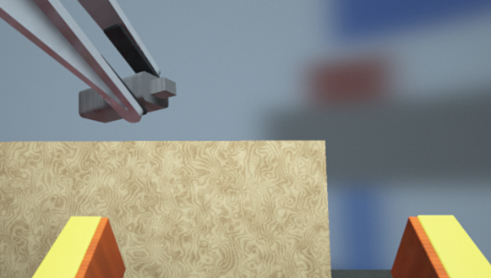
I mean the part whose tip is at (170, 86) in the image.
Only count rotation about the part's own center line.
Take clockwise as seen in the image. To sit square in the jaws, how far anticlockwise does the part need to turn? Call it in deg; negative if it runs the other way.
-32.0
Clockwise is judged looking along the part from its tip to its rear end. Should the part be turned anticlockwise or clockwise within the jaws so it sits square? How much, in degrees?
32.0° clockwise
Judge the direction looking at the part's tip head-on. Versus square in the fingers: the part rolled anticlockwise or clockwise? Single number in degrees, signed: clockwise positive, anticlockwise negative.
-32.0
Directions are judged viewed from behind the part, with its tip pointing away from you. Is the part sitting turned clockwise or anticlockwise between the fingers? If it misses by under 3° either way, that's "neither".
Clockwise
